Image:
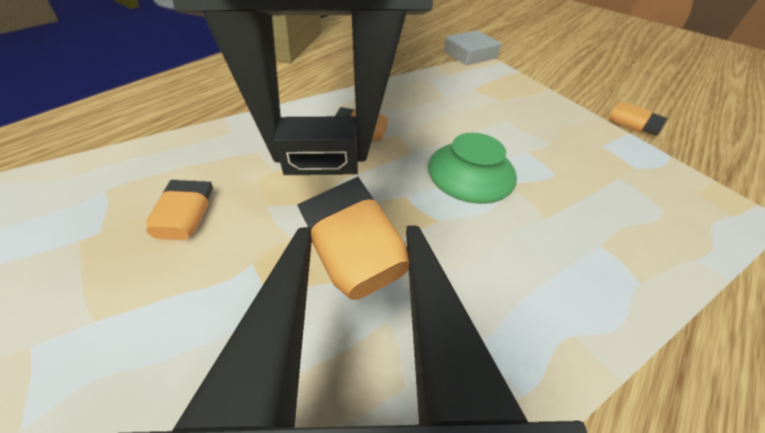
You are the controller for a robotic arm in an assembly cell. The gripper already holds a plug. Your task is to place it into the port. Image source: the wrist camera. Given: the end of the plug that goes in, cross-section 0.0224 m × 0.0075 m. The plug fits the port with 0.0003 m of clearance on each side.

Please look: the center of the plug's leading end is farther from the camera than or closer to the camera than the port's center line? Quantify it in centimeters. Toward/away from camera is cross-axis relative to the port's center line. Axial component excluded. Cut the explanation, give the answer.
closer, 1.21 cm
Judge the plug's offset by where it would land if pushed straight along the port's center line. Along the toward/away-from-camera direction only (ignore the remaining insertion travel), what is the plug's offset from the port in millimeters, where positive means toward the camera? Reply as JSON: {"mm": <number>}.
{"mm": 12.1}
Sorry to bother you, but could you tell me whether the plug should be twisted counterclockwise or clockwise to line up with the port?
Clockwise
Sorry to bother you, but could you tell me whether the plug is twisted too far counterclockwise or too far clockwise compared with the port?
Counterclockwise
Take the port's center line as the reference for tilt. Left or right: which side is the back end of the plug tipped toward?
Right
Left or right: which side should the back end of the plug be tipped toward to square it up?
Left
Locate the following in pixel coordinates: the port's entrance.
(317, 160)
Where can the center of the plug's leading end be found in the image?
(330, 196)
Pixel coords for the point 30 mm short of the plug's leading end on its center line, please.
(369, 263)
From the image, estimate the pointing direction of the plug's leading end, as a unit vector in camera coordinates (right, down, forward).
[-0.47, -0.69, 0.55]
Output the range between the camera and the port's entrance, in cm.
16.0 cm
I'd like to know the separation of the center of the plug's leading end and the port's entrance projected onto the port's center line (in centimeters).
3.12 cm
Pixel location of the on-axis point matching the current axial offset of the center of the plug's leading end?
(310, 217)
